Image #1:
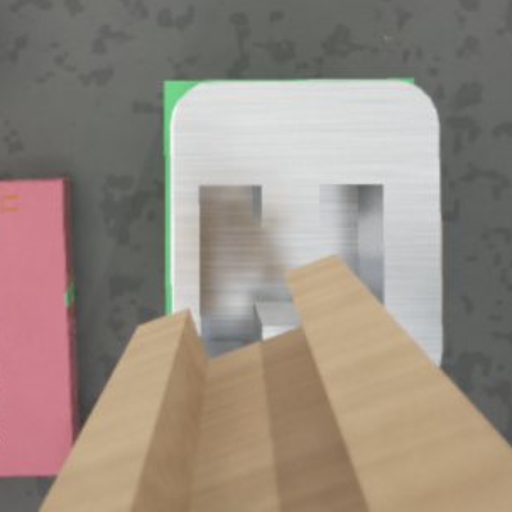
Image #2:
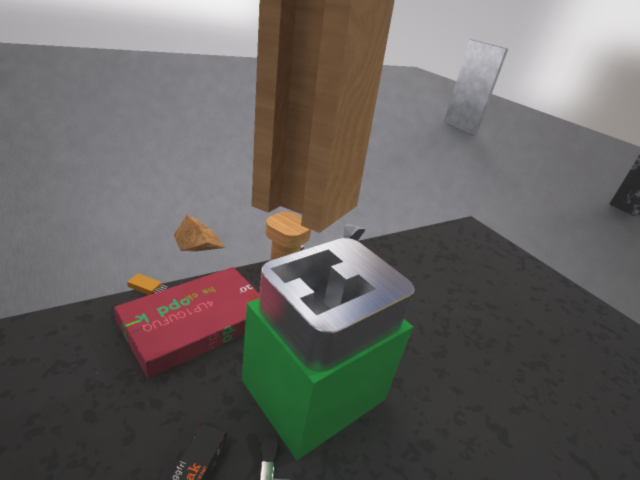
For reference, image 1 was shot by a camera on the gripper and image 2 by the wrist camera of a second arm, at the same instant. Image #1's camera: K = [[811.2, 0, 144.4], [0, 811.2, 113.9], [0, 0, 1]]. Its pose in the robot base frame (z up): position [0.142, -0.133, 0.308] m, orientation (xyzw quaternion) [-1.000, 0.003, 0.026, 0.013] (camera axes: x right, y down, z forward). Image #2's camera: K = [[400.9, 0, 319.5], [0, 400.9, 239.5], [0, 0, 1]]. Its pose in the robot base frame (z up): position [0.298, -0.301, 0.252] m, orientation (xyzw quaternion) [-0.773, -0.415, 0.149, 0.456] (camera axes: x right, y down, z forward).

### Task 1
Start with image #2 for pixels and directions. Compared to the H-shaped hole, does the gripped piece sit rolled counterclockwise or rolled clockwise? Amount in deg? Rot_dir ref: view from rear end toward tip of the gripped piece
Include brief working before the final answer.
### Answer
Across its tip, its midline runs from (275, 194) to (339, 218)
Matched to the H-shaped hole, that would run from (284, 191) to (330, 222)
So it's rolled about 21° counterclockwise
Answer: 21° counterclockwise
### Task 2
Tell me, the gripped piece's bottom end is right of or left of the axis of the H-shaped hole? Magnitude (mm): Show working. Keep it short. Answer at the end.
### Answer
Tip at (306, 206), H-shaped hole at (323, 278)
Gap along the axis ≈ 46.8 mm
Pushed straight in, it lands at (295, 276)
Its miss has a component of 27.4 px left
Scale that way ≈ 1.71 px/mm
Offset = 27.4 / 1.71 = 16.0 mm
Answer: 16.0 mm left
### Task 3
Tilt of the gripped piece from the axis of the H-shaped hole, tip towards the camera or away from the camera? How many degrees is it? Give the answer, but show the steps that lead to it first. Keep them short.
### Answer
If it were straight, the gripped piece would be seen about 62° from end-on
It's seen about 65° from end-on
Its rear end leans 65 - 62 = 3° away from the camera, so its tip points towards the camera
Answer: 3° towards
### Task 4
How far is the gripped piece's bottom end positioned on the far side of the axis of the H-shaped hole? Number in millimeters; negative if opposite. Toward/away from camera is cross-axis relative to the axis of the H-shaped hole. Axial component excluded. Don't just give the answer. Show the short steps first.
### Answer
Image #2: tip at (306, 206), H-shaped hole at (323, 278)
Image #1: tip at (274, 390), H-shaped hole at (291, 276)
Let g be the gap along the axis, d the offset away from image #2's camera, and s the offset to the right in image #2
s ≈ -16.0 mm
In image #2 it looks 35.0 mm out along the axis: 0.79 g + 0.61 d + 0.03 s = 35.0
In image #1 it looks 14.9 mm out along the axis: 0.21 g - 0.96 d - 0.18 s = 14.9
Solving: g = 46.7 mm, d = -2.3 mm
Answer: -2.3
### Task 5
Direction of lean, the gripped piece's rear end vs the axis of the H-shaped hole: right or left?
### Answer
left
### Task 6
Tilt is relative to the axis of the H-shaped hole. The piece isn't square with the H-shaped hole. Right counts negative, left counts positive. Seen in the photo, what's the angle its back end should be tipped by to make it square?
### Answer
-2°
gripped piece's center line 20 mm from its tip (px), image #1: (280, 428)
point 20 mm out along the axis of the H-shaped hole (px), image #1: (303, 292)
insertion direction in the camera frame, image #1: [0.05, 0.03, 1.00]
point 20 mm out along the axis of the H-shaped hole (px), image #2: (328, 250)
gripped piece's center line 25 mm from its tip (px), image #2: (311, 159)
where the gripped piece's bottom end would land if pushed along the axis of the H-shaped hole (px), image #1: (254, 330)
